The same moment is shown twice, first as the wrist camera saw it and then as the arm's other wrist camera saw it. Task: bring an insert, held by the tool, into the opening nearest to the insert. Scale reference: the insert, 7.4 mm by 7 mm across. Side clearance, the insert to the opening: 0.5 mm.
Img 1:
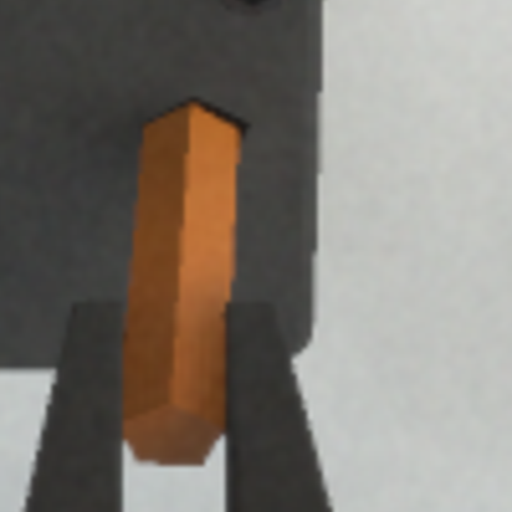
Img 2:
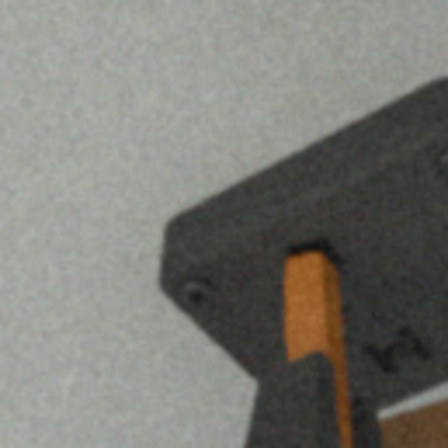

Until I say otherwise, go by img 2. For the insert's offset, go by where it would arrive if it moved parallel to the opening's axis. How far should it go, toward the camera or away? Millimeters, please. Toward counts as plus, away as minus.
+0.8 mm
